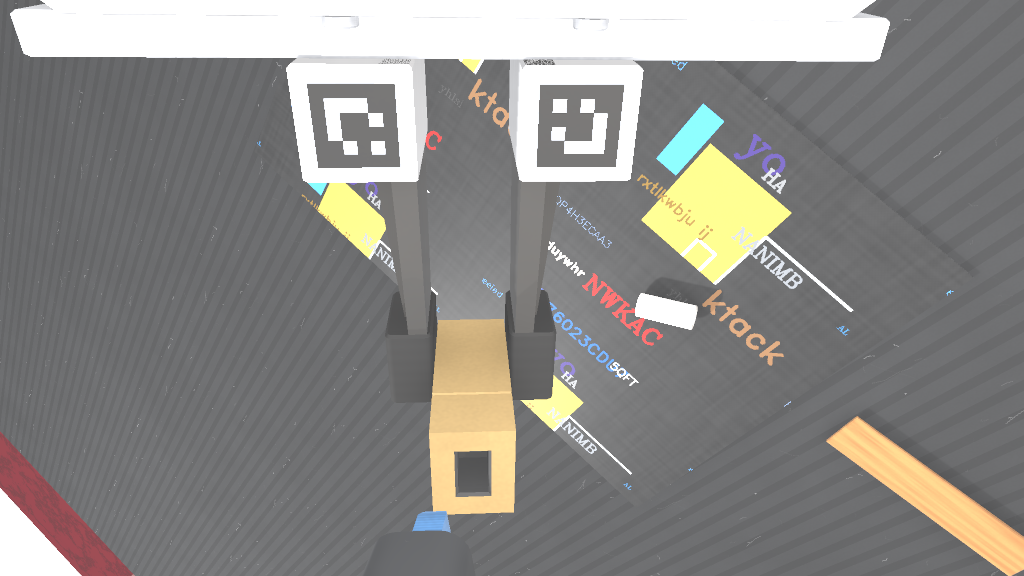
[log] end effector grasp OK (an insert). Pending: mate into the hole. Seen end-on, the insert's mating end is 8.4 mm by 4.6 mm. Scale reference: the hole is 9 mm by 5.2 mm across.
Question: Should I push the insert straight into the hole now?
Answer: No. Swing the insert's tail end 9° right and 5° away from the camera, pivoting on its tip. Twist it 8° clockwise, as seen from its tail end. Shift the insert 5.5 mm right and 3.5 mm towards the camera. Then push it straight in.
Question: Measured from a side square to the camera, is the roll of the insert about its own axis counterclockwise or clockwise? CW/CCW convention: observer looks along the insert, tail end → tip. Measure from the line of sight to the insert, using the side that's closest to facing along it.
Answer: Counterclockwise
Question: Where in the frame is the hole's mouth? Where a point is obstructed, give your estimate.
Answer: [473, 474]
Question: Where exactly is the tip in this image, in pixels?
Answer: [438, 528]
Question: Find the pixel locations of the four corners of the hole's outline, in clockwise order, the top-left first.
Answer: [457, 453], [488, 453], [488, 493], [458, 494]
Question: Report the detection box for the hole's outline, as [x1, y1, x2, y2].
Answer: [457, 453, 488, 494]
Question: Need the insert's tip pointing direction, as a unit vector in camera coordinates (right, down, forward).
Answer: [0.10, -0.36, 0.93]
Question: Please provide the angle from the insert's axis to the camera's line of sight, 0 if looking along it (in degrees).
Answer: 43
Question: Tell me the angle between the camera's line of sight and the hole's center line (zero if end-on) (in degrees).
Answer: 42
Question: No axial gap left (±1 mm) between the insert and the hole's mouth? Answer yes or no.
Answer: No
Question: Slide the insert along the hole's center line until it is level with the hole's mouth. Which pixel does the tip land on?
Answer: [440, 489]
